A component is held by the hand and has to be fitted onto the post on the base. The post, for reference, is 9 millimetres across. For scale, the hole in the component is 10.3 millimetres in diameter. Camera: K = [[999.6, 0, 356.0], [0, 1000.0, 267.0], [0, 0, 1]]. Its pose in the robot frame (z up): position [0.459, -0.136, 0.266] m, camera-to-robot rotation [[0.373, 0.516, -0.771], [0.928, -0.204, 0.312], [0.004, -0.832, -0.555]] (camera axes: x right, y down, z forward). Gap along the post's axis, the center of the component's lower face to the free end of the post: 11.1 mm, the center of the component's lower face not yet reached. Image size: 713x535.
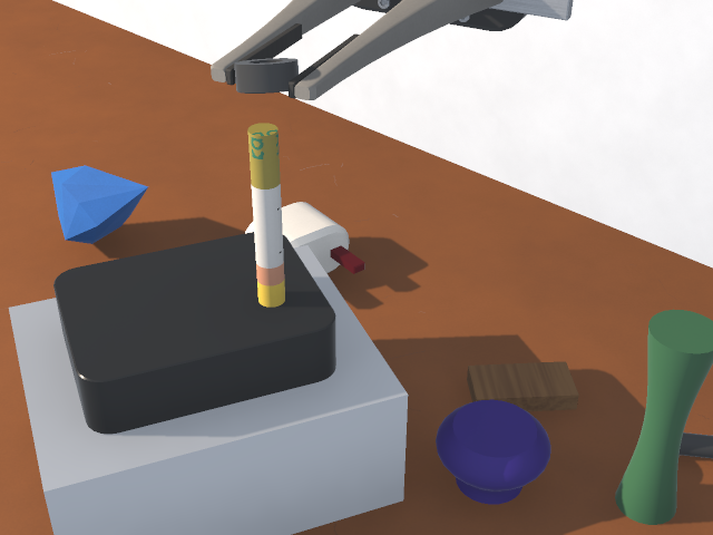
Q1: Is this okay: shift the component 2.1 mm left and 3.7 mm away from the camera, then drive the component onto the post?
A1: No. That move goes the wrong way. Tilt the component's top 17.1° toward the camera, pivoting on its lower end. Shift the component 2.1 mm left and 3.7 mm toward the camera. Then guide it straight on.
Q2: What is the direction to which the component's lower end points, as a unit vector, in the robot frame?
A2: [0.29, -0.06, -0.96]
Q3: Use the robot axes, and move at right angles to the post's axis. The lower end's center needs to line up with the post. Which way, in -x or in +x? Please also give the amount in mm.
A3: +x, 2.9 mm
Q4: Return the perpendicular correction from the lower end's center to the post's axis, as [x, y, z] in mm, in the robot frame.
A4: [2.9, -3.1, 0.0]
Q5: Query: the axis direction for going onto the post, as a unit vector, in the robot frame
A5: [0.00, 0.00, -1.00]
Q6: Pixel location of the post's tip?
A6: (262, 129)
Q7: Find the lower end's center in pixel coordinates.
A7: (268, 89)
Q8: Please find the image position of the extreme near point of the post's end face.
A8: (263, 136)
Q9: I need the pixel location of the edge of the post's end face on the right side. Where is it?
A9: (278, 128)
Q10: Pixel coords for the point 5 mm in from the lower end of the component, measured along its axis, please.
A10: (266, 72)
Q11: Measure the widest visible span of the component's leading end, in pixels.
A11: 63 px
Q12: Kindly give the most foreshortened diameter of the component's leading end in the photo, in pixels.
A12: 7 px
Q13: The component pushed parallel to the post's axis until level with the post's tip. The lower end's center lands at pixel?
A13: (269, 123)
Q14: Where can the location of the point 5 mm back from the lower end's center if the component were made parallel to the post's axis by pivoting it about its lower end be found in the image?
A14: (267, 73)
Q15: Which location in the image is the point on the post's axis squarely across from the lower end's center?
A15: (261, 94)
